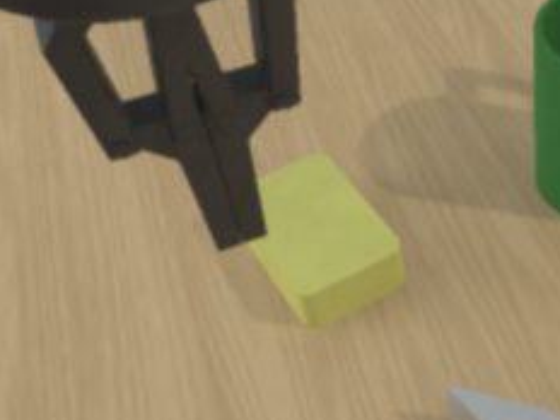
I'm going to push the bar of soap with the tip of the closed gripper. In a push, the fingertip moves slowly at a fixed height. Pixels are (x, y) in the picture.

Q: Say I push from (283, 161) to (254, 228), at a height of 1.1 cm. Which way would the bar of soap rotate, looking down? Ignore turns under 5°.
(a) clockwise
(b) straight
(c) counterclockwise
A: c
